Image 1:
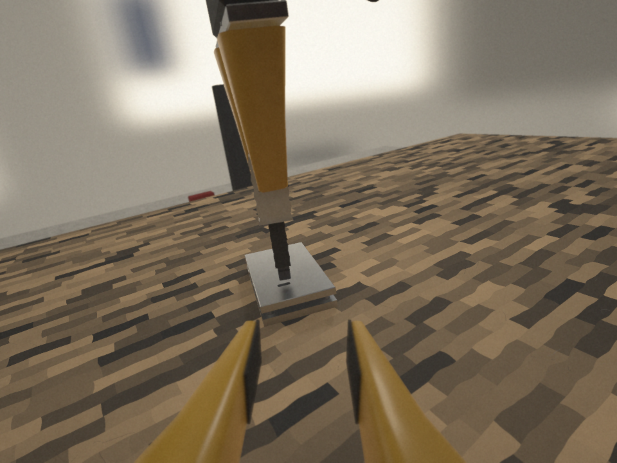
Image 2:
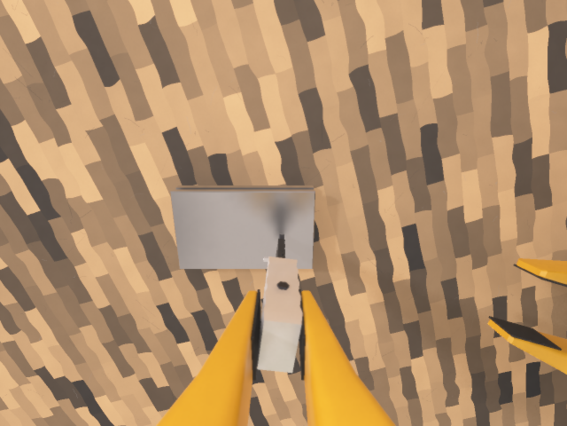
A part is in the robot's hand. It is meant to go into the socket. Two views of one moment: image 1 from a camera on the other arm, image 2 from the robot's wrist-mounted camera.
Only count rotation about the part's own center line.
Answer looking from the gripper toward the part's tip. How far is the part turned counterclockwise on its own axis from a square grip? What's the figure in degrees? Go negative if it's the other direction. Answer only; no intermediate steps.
-8
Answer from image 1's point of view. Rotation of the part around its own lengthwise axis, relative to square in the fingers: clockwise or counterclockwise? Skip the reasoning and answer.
clockwise
